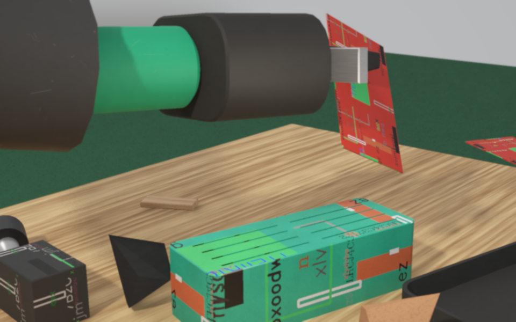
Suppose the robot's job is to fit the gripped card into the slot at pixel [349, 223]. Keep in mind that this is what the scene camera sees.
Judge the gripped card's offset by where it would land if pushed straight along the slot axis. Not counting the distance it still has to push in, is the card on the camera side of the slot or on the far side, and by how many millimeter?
On the camera side, 5 mm.

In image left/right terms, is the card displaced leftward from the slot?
No

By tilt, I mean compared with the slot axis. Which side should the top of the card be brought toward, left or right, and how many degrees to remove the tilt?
Right, 9°

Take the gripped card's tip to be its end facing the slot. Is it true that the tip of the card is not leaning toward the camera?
No
